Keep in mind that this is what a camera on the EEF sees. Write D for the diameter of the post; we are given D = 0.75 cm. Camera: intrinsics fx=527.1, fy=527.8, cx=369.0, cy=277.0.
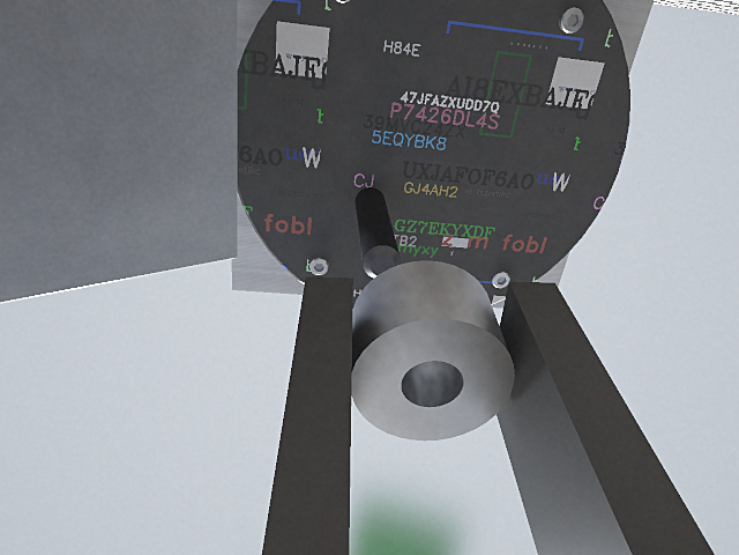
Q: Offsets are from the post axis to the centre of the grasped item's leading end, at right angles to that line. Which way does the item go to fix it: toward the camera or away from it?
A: Away from the camera, 2.3 mm.

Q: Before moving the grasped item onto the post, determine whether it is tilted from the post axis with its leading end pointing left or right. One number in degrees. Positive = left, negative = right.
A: -4

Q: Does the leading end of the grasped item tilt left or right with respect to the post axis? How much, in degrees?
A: right, 4 deg

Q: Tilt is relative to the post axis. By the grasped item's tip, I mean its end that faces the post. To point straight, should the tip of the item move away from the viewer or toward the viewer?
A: away
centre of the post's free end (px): (382, 265)
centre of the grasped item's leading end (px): (421, 320)
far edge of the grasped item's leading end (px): (432, 371)
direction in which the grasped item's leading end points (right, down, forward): [-0.02, -0.53, 0.85]
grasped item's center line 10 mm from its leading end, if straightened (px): (432, 361)
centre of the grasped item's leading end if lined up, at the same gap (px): (396, 338)
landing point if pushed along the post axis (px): (401, 250)
